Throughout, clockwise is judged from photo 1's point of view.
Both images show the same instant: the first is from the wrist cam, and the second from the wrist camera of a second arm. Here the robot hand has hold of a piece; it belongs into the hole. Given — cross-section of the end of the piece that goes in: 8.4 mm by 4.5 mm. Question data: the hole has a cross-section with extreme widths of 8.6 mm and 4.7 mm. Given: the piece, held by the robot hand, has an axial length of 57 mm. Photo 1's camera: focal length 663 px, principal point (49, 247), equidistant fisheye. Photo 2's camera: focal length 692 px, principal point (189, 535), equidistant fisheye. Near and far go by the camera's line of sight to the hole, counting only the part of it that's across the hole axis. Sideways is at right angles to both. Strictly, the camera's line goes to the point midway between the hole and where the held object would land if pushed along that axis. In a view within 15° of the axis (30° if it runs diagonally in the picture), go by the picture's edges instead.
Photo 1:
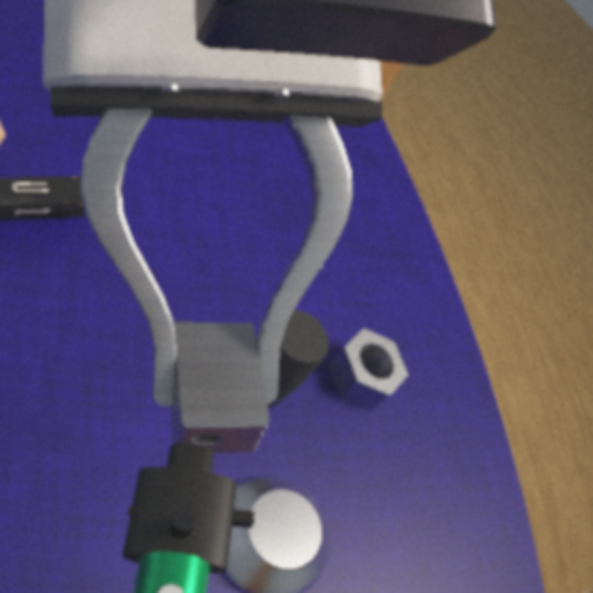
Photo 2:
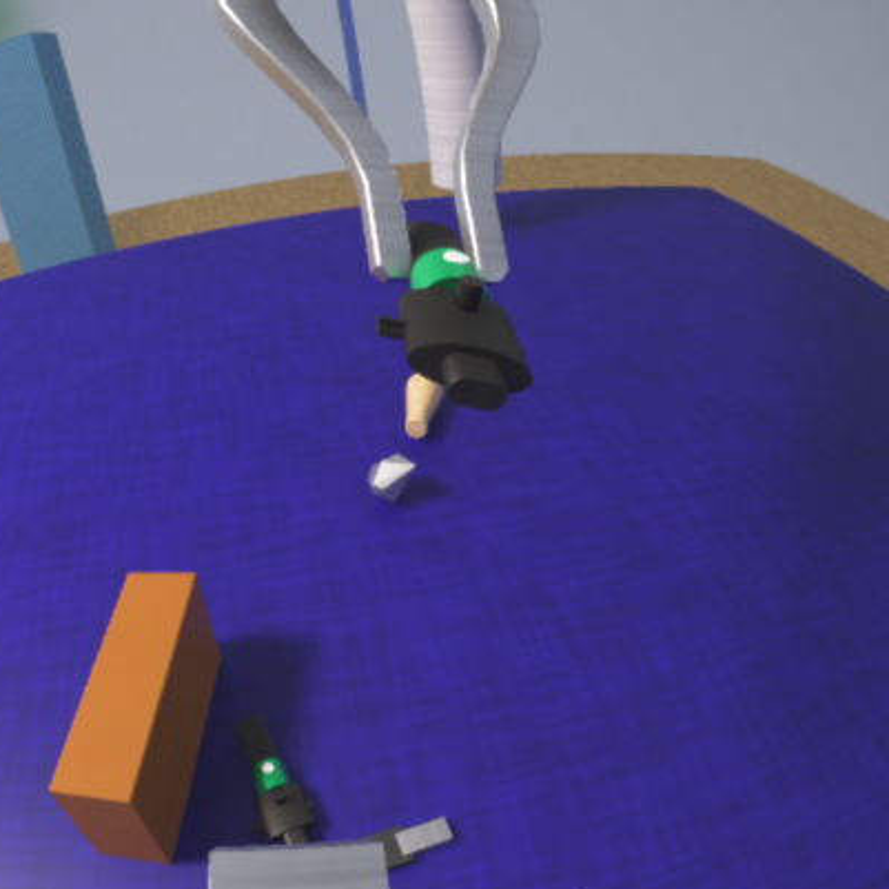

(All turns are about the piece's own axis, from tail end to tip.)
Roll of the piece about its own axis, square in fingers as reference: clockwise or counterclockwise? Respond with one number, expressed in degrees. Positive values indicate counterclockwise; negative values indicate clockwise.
3
